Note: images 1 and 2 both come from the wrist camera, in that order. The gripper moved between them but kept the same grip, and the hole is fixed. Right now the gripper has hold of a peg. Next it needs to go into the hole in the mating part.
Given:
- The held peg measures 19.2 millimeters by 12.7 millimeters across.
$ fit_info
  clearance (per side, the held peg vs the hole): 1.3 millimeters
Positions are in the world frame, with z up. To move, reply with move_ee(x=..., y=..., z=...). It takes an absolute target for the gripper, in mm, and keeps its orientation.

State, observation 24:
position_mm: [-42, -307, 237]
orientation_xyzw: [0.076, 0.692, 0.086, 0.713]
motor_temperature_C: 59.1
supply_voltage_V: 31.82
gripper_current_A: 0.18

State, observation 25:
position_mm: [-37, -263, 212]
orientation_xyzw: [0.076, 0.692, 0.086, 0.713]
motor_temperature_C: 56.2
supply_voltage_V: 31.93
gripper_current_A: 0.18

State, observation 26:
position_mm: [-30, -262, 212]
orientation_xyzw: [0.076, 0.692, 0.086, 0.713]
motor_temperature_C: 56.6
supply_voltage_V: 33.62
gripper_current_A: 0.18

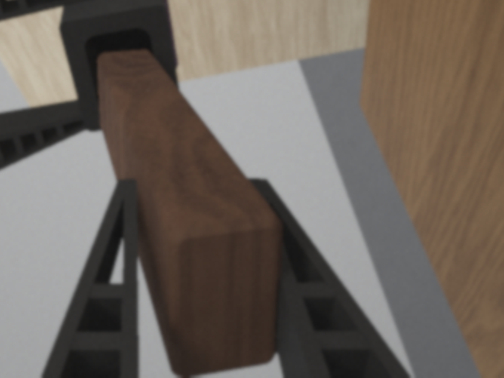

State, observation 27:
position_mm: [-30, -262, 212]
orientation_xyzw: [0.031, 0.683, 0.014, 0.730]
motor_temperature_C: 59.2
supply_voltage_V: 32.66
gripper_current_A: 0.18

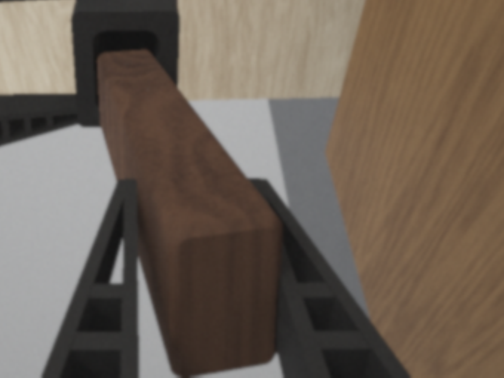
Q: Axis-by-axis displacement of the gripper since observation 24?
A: [12, 45, -25]

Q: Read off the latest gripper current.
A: 0.18 A
